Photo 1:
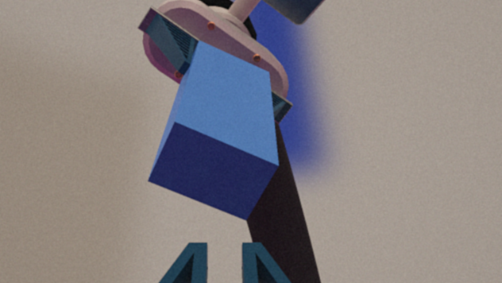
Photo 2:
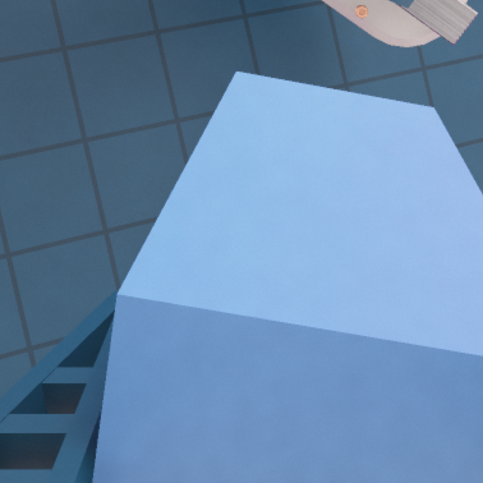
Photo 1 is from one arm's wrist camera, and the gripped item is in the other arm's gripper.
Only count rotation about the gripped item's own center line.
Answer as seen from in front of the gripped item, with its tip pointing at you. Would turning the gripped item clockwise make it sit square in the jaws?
Yes

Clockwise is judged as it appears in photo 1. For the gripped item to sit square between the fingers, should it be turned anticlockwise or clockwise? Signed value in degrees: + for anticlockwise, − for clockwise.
-11

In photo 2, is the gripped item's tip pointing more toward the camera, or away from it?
Away

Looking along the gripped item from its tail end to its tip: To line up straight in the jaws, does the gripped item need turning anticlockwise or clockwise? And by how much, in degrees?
Anticlockwise, 11°

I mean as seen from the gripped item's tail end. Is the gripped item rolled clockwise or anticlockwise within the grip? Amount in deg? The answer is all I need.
Clockwise, 11°
